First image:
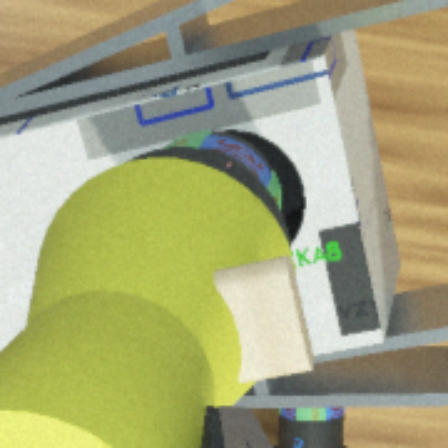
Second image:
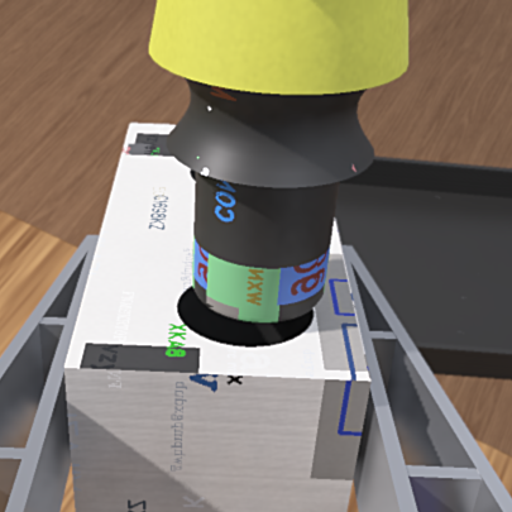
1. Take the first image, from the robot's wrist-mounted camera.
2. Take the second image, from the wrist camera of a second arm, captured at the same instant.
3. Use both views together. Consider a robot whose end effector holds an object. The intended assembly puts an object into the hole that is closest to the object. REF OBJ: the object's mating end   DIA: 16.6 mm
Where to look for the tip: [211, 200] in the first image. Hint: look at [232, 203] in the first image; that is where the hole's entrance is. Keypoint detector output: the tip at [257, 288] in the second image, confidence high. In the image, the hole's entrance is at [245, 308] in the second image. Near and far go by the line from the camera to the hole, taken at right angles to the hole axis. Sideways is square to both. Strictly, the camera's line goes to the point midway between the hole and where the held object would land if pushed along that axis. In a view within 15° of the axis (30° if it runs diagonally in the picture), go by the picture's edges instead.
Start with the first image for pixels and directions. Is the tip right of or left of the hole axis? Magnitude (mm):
left, 2.3 mm

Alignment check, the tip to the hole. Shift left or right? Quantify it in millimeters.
right, 2.3 mm

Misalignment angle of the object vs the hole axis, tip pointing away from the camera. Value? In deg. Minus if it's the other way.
0
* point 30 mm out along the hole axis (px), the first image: [186, 296]
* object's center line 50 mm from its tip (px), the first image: [121, 371]
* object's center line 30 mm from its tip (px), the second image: [278, 42]
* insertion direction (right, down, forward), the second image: [-0.03, 0.81, 0.59]
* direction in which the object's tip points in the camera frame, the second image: [-0.03, 0.81, 0.59]
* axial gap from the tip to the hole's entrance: 2.0 mm
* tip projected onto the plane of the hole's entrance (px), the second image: [256, 301]
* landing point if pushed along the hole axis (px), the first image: [214, 194]
